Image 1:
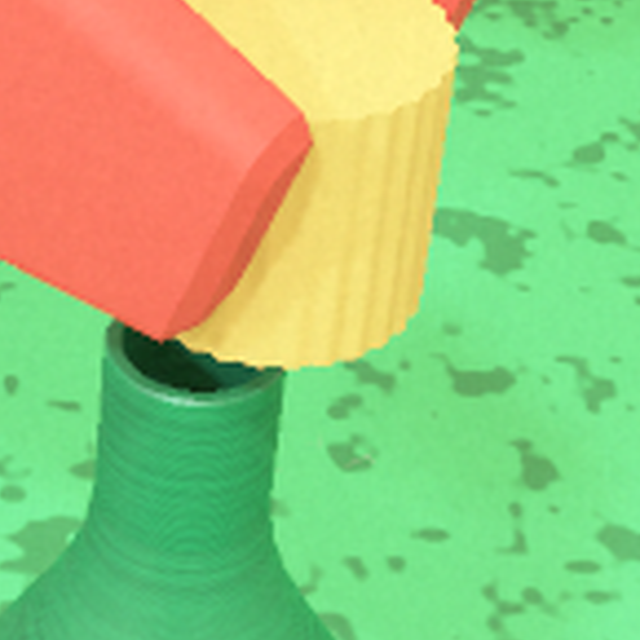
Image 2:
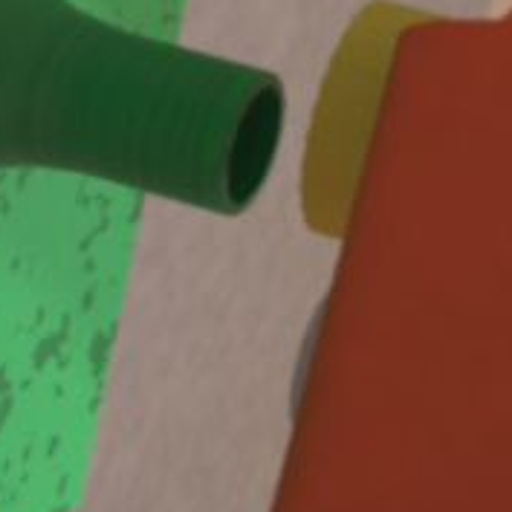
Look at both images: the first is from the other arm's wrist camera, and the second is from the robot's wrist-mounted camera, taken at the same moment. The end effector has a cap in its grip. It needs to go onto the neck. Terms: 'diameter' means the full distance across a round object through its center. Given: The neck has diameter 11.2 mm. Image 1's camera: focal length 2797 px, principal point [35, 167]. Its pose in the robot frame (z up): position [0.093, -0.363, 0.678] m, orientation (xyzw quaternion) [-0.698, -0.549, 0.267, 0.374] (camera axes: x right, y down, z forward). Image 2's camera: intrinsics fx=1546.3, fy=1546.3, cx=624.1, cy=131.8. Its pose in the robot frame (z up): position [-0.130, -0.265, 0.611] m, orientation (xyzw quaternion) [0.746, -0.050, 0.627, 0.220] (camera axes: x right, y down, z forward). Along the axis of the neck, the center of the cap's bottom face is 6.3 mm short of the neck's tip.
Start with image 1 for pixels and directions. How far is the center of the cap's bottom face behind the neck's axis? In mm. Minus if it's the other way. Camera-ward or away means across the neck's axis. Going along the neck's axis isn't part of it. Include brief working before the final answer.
Image 1: leading end at [270, 272], neck at [196, 343]
Image 2: leading end at [349, 116], neck at [255, 145]
Let g be the gap along the axis, d the offset away from image 1's camera, and s the offset to the right in image 1
s ≈ 4.0 mm
In image 1 it looks 4.6 mm out along the axis: 0.78 g + 0.62 d - 0.01 s = 4.6
In image 2 it looks 5.9 mm out along the axis: 0.94 g - 0.33 d - 0.03 s = 5.9
Solving: g = 6.3 mm, d = -0.4 mm
So: -0.4

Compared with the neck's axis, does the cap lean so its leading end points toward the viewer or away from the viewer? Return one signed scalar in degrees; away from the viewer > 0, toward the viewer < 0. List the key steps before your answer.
If it were straight, the cap would be seen about 53° from end-on
It's seen about 53° from end-on
Its rear end leans 53 - 53 = 0°
So: 0

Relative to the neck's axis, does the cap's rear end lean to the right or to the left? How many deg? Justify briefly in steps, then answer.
Leading end at [270, 272]
10 mm back along its center line: [285, 133]
If it were straight, that would be at [285, 132]
The difference has a component of 0.1 px to the left
At about 17.62 px/mm, that's 0.1 / 17.62 = 0.0 mm
Its rear end leans asin(0.0 / 10) = 0° that way
So: 0 degrees

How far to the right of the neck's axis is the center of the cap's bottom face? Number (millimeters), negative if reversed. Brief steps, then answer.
Leading end at [270, 272], neck at [196, 343]
Gap along the axis ≈ 6.3 mm
Pushed straight on, it lands at [261, 354]
Its miss has a component of 65.8 px to the right
Scale that way ≈ 16.59 px/mm
Offset = 65.8 / 16.59 = 4.0 mm
So: +4.0
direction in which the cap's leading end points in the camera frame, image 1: [-0.04, 0.81, 0.58]
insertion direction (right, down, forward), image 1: [-0.04, 0.81, 0.58]
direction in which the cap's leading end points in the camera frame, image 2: [-0.96, -0.27, 0.12]
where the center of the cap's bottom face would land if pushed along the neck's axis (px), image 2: [270, 93]

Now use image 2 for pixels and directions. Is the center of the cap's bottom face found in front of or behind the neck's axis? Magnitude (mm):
behind, 0.1 mm
